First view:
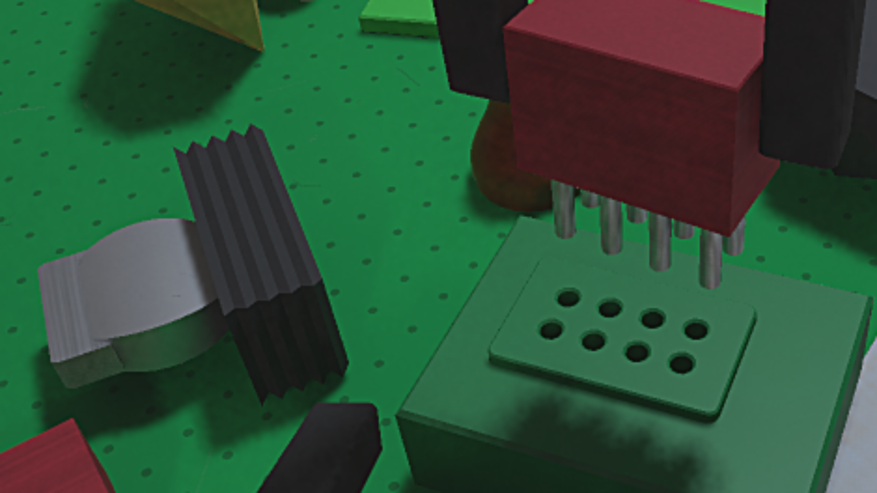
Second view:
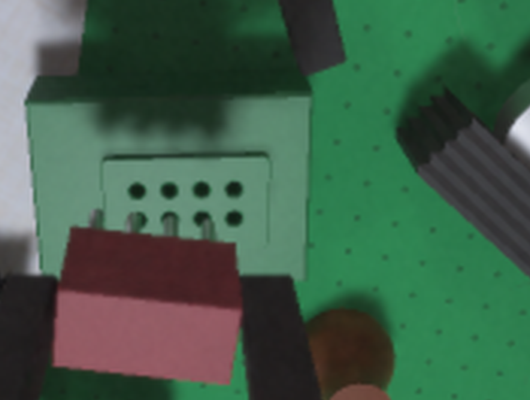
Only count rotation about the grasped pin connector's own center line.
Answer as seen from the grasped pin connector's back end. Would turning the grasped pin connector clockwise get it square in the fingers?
no
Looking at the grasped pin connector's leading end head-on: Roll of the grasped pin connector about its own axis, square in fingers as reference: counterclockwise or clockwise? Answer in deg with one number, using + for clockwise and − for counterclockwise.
-7
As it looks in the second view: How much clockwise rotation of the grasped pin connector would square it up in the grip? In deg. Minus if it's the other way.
-7
